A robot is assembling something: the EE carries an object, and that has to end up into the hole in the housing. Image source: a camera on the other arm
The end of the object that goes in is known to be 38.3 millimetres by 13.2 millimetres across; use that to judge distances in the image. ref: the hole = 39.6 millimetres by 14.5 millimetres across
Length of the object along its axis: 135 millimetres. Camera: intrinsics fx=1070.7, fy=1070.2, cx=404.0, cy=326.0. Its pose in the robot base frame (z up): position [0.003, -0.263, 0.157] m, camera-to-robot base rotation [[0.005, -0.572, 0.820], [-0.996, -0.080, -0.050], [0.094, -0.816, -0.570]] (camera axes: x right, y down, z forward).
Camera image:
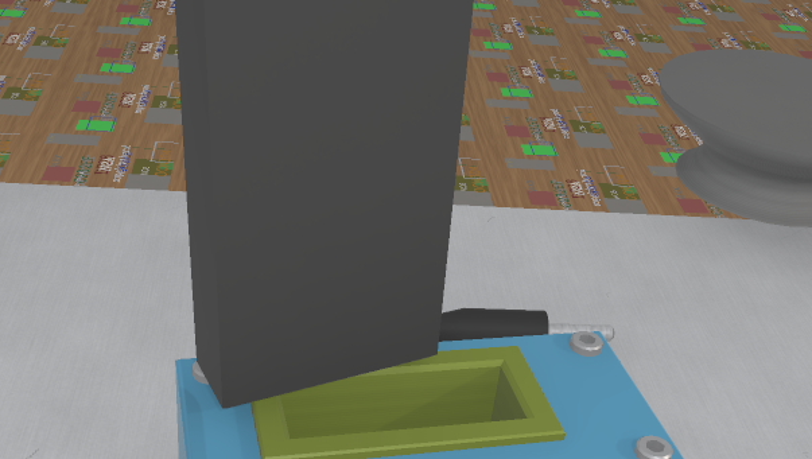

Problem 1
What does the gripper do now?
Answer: Turn the object 13 degrees clockwise, as seen from its back end. Shift the object 14.4 mm right and 5.4 mm toward the camera. Then slide it straight in.
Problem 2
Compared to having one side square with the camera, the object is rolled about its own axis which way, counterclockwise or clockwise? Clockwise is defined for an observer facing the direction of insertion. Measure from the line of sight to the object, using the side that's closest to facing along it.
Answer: Counterclockwise
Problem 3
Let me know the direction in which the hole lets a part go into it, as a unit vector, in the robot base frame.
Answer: [0.00, 0.00, -1.00]
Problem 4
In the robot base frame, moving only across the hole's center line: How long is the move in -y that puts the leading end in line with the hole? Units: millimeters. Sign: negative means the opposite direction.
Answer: +14.3
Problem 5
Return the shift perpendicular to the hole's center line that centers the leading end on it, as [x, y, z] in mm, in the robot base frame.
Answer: [-5.7, -14.3, 0.0]
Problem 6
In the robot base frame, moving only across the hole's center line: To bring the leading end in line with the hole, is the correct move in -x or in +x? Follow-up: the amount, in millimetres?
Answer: -x, 5.7 mm
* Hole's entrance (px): (402, 396)
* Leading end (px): (318, 364)
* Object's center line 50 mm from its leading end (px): (325, 85)
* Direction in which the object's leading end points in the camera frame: [-0.06, 0.81, 0.58]
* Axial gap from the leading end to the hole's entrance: 1.1 mm
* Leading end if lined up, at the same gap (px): (402, 391)
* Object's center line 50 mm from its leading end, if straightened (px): (335, 84)
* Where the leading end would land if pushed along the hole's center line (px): (318, 369)
